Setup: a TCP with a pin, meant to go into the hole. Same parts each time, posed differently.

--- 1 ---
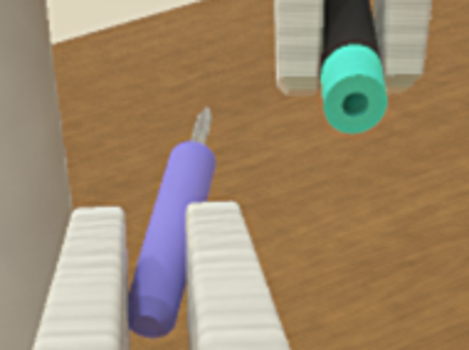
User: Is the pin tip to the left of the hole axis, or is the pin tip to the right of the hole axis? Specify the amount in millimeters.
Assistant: Left, 22 mm
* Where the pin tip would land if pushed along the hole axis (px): (208, 105)

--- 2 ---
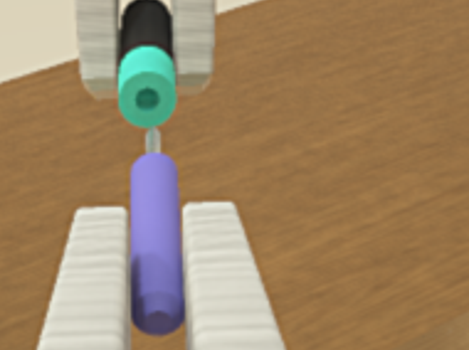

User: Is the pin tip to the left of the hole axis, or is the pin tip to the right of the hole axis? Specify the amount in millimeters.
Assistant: Right, 1 mm

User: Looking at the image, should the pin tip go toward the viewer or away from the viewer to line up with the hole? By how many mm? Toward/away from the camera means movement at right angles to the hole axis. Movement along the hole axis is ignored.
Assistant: 0 mm
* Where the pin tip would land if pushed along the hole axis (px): (152, 98)

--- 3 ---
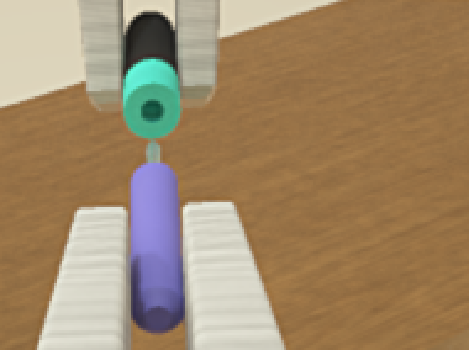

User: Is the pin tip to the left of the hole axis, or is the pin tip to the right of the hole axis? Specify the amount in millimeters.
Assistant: 0 mm

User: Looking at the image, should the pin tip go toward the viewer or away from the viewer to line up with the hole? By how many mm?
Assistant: 0 mm
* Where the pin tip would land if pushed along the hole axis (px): (152, 111)

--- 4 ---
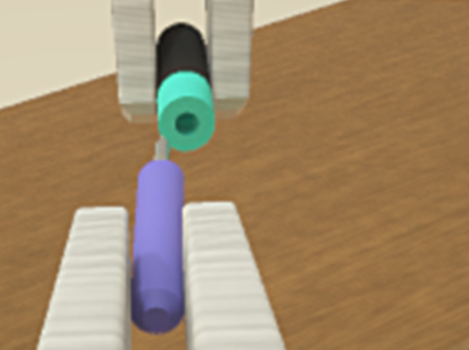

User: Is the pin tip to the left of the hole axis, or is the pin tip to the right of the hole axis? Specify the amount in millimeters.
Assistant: Left, 4 mm

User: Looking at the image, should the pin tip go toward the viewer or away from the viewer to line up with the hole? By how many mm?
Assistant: Away, 3 mm
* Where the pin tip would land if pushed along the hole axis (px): (161, 108)

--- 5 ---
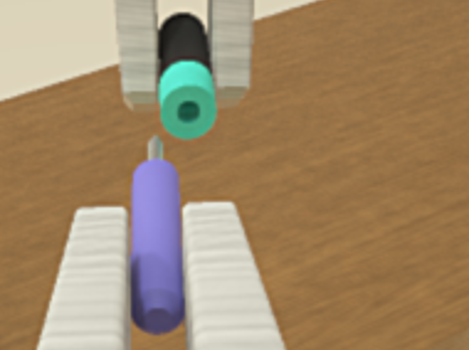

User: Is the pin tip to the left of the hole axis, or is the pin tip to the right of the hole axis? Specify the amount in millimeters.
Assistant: Left, 6 mm

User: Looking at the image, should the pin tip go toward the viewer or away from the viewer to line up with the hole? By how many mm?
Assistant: Away, 3 mm
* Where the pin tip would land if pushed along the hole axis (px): (153, 97)

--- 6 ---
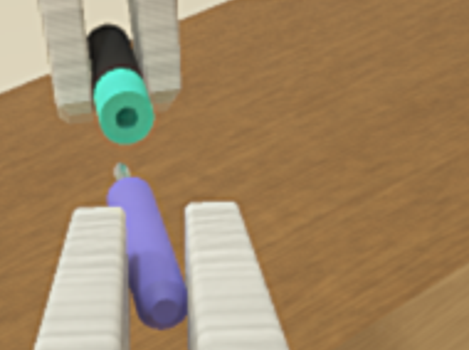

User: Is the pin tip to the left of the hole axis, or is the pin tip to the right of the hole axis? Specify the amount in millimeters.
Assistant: Left, 3 mm

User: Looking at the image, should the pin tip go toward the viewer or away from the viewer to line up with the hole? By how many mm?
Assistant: Away, 1 mm
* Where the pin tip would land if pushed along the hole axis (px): (107, 115)

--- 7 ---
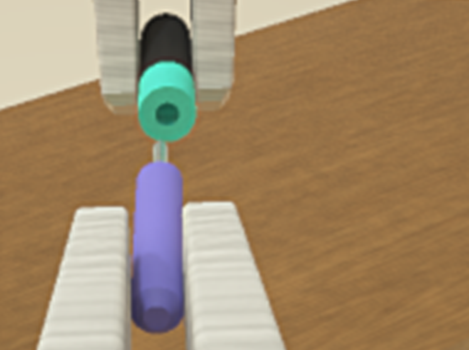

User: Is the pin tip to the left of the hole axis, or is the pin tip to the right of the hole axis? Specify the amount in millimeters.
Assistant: Left, 1 mm

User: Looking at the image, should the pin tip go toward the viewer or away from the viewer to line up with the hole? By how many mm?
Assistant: 0 mm
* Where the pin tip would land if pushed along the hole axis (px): (160, 113)

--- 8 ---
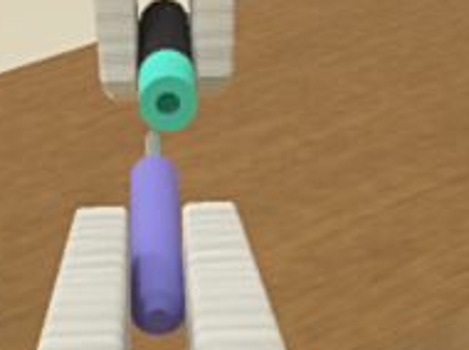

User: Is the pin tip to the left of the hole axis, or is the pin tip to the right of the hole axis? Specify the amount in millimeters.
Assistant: Left, 3 mm

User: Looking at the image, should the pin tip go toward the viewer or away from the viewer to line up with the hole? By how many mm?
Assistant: Away, 1 mm
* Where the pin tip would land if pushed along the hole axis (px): (151, 101)
